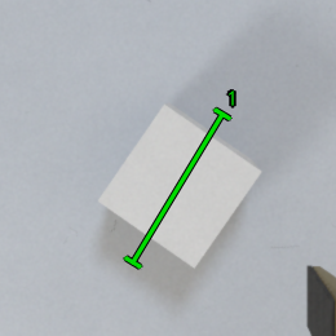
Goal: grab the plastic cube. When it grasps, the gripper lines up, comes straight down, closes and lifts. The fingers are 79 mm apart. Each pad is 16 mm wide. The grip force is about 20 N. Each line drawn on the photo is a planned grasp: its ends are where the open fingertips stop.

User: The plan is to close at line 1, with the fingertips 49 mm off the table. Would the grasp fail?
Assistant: No
